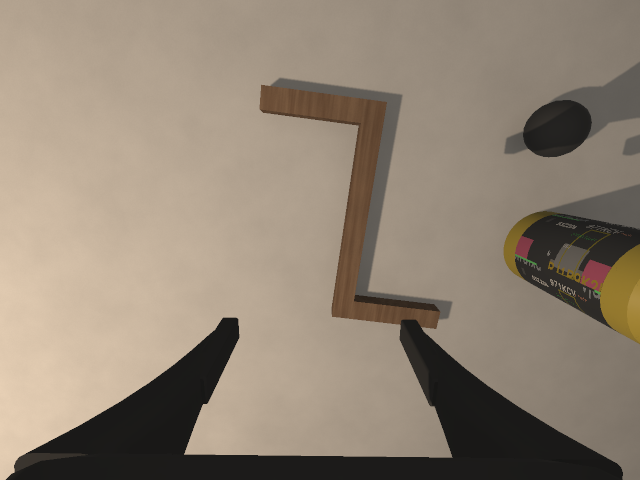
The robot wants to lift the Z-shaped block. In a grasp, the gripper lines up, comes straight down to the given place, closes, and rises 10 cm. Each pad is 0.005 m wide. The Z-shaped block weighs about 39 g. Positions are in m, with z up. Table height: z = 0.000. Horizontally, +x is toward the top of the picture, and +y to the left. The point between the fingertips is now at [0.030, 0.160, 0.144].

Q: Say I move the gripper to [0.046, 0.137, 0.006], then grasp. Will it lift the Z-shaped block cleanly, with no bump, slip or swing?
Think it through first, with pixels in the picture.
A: Open fingertips: [314, 217] and [385, 217]
Their height above the table: 0.006 m
Way in: clear.
The fingers overlap it by 0.007 m from their tips.
Width at the pads: 0.016 m
Once gripped, the pads press on it about 5° from head-on.
Weight: about 39 g
Center of mass: [356, 217], 0.001 m horizontally from the middle of where it's gripped
The pads can hold that.
Answer: Yes.

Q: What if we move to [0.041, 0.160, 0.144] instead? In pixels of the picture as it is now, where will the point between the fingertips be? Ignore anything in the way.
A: [320, 299]

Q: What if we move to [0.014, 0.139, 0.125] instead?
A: [370, 341]

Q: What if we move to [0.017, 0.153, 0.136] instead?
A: [338, 351]

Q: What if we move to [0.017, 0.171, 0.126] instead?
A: [292, 335]

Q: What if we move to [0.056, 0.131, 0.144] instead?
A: [408, 256]

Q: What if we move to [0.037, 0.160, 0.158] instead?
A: [319, 335]
